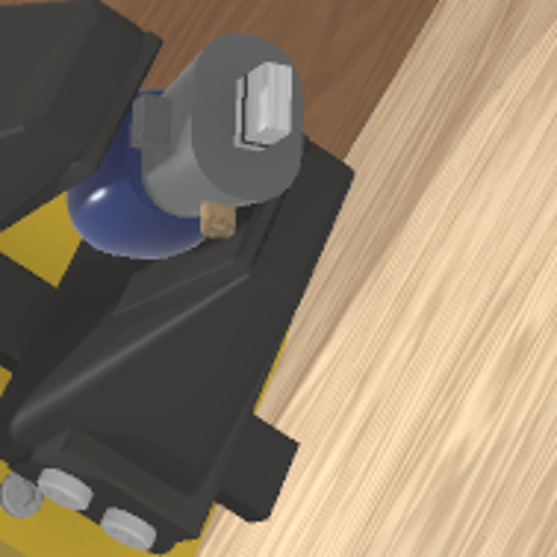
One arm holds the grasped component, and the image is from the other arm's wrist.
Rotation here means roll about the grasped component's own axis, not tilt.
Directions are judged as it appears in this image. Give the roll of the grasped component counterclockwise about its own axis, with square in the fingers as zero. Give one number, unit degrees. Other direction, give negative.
23.0
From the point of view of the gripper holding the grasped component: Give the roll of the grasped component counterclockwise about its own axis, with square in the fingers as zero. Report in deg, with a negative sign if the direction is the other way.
-23.0
